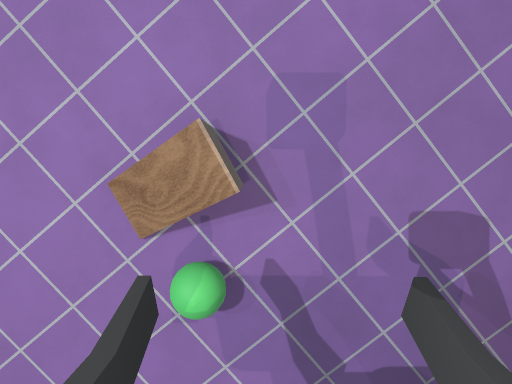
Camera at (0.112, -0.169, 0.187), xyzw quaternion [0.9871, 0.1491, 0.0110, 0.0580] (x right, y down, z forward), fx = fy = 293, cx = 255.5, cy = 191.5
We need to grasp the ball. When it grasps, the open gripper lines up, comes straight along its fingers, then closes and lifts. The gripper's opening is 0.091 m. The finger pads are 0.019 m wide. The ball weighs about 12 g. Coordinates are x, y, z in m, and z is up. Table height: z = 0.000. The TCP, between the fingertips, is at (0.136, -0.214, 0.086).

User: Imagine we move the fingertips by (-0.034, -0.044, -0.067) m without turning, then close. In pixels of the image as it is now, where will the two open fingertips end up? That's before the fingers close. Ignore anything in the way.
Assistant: (119, 294) and (271, 294)

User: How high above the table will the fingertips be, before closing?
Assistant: 0.019 m

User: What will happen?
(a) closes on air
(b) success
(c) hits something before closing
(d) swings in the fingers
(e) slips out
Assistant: b
